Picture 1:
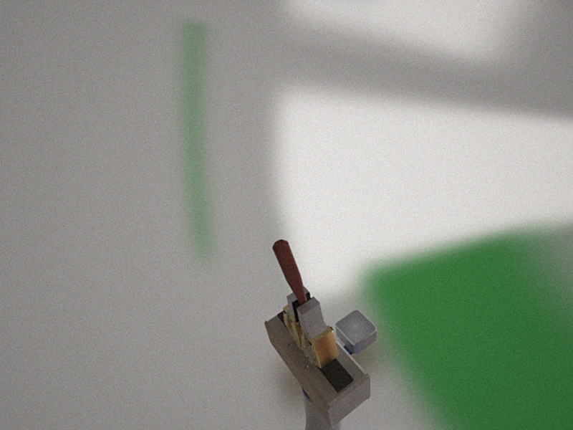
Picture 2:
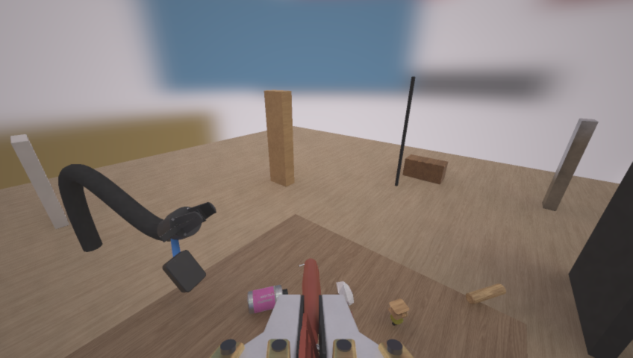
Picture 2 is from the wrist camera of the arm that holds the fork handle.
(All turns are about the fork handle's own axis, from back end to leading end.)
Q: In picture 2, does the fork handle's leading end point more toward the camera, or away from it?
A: Away

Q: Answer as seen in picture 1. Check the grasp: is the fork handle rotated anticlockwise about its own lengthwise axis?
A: No
